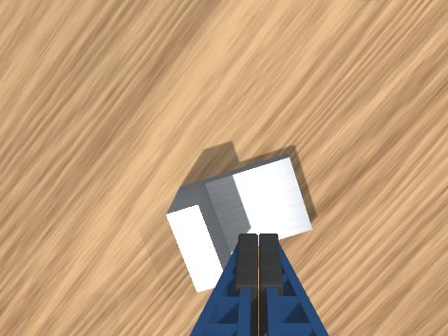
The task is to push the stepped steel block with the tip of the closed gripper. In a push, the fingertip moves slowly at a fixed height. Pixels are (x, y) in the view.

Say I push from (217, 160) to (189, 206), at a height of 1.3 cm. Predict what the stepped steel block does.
It slides, and turns counterclockwise by about 35° (seen from above).
